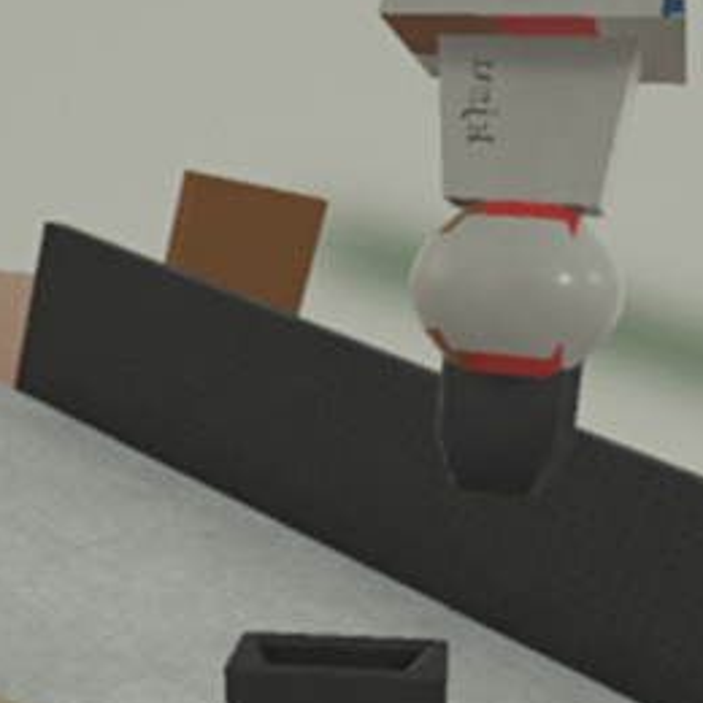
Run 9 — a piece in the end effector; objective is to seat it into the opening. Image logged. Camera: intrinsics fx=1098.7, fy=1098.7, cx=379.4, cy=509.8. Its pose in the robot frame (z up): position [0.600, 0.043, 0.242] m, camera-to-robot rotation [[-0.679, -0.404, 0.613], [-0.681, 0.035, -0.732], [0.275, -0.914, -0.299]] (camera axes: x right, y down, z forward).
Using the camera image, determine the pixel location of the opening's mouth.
[339, 652]
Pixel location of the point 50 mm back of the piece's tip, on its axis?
[536, 105]
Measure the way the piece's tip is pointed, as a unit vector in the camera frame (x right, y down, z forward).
[-0.09, 0.99, 0.14]
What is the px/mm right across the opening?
8.9
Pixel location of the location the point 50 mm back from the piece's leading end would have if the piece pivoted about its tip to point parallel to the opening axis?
[507, 93]
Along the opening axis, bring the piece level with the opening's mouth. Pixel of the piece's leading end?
[491, 561]
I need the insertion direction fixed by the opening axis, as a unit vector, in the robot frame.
[-0.20, -0.19, -0.96]
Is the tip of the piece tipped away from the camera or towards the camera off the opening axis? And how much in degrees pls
towards, 10°
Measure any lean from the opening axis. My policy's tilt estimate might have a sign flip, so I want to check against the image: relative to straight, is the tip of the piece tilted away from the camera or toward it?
The tip is tilted toward the camera.
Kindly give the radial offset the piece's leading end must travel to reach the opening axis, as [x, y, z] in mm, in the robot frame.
[-6.9, 33.8, -5.3]
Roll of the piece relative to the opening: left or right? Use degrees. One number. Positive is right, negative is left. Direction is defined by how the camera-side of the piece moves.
-10
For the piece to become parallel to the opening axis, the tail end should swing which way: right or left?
left
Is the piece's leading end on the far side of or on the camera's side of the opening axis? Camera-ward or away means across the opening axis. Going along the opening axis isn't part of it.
far side
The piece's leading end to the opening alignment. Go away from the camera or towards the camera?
towards
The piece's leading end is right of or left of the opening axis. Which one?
right
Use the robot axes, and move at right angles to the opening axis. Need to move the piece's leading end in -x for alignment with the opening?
yes
